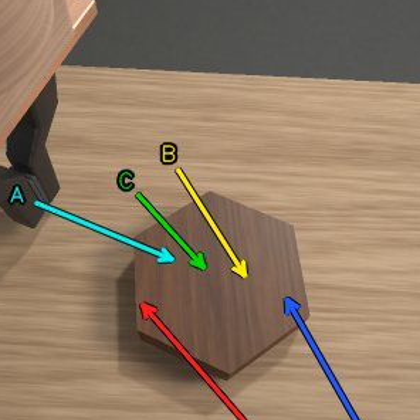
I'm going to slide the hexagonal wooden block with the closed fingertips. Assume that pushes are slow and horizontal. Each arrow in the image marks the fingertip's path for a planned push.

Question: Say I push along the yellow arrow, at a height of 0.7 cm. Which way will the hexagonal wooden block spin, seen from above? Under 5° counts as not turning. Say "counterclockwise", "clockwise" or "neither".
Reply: clockwise
